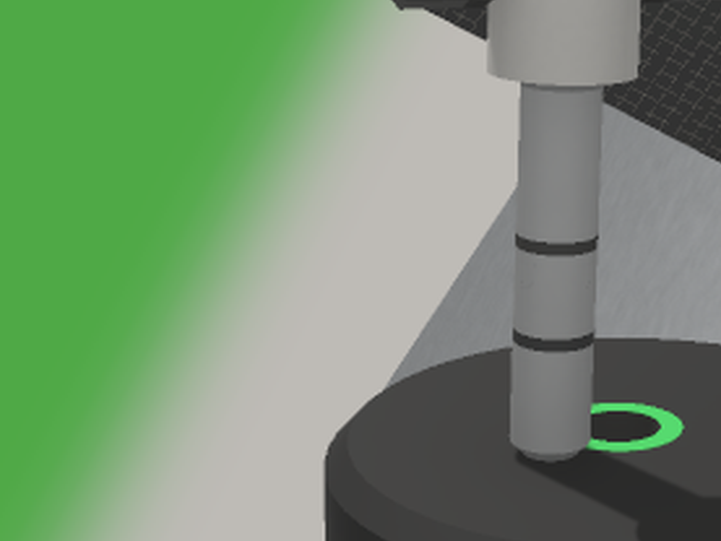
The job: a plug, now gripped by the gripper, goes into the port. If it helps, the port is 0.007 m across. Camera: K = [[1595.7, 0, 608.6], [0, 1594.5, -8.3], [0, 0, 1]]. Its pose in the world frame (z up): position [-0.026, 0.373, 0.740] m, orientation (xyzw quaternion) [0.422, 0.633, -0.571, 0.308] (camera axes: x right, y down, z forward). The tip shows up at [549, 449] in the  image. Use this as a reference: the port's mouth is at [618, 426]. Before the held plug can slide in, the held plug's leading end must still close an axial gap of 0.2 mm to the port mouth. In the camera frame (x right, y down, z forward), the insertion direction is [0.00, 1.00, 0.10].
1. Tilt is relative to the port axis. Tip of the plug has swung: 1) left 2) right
1
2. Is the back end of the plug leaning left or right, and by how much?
Right, 2°
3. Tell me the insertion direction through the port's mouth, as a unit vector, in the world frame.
[0.87, -0.11, -0.47]
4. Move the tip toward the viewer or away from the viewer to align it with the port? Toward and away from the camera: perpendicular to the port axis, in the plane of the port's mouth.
Away
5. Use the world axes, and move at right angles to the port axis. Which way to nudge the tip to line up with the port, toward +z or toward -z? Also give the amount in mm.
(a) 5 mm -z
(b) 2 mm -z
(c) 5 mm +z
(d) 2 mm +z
a
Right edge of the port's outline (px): [660, 426]
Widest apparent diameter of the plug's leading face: 56 px
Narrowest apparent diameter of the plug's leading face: 22 px
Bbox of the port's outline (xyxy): [575, 411, 660, 442]
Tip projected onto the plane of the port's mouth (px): [549, 452]
